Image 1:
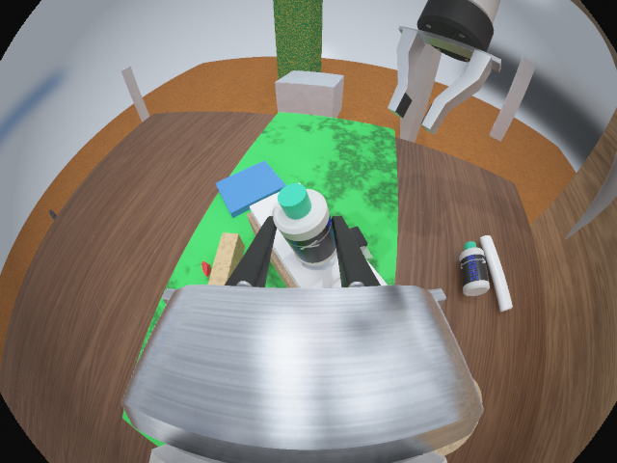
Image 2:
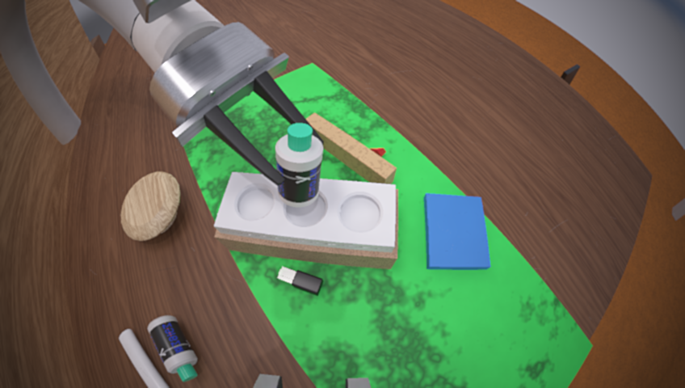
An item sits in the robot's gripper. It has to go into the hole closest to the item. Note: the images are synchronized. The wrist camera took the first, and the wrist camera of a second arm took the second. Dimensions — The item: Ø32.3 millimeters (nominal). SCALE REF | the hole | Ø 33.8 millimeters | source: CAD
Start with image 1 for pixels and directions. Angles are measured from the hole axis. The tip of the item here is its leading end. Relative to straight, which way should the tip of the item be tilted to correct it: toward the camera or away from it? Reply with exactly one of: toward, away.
toward
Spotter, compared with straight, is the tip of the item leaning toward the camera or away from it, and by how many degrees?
Away from the camera, 2°
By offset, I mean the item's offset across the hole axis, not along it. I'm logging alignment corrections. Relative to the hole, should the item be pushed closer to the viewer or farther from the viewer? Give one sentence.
It should be pushed farther from the viewer.
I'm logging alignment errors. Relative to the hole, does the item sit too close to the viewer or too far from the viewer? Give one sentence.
It sits too close to the viewer.
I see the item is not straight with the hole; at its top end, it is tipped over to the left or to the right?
It is tipped to the left.
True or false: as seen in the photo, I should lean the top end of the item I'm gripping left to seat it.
False
